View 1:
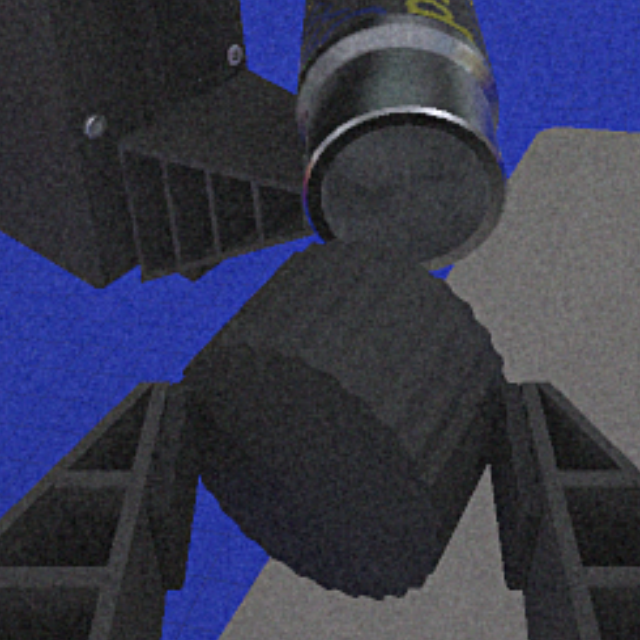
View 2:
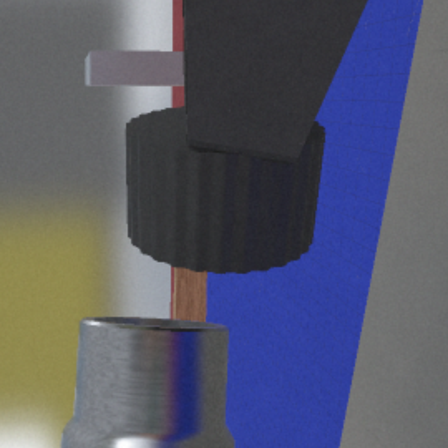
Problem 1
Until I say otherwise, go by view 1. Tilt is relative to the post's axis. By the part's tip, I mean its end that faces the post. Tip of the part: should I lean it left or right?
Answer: Left.
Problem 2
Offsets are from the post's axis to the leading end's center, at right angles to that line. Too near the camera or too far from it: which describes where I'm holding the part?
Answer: Too far from it.
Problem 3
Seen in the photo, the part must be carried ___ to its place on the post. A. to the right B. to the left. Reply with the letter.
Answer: A
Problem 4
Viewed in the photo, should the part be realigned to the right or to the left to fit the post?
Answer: Right
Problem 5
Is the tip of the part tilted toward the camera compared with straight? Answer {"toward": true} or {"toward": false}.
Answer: {"toward": false}
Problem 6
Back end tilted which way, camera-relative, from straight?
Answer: Toward the camera.
